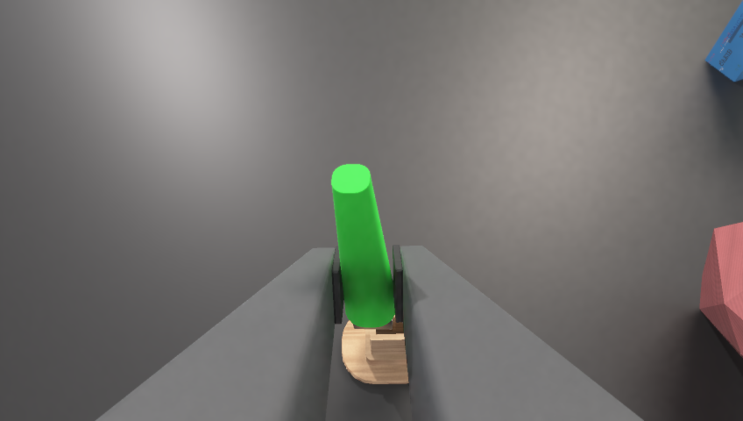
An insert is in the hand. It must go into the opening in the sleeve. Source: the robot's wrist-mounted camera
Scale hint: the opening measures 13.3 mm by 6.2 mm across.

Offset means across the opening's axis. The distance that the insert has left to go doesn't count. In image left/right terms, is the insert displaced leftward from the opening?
Yes

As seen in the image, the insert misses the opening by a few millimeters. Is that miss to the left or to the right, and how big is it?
To the left, 7 mm

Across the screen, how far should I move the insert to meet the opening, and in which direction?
7 mm to the right

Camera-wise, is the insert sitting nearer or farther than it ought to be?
nearer

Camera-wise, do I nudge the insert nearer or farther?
farther

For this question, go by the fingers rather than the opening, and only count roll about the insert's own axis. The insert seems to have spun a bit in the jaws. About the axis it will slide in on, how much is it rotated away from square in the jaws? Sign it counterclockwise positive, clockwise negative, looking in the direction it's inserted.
-3.8°

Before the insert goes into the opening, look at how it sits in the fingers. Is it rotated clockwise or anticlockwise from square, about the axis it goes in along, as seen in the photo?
It's rotated clockwise from square.

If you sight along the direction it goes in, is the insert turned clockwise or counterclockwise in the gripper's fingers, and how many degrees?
Clockwise, 3.8 degrees

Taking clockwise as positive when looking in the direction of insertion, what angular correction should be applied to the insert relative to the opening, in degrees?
-3.8°

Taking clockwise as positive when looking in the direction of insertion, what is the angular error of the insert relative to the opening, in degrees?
3.8°

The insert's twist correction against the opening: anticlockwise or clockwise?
The twist correction is anticlockwise.

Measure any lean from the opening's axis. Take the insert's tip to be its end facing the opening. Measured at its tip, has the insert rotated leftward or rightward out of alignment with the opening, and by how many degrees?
Rightward, 3.1°
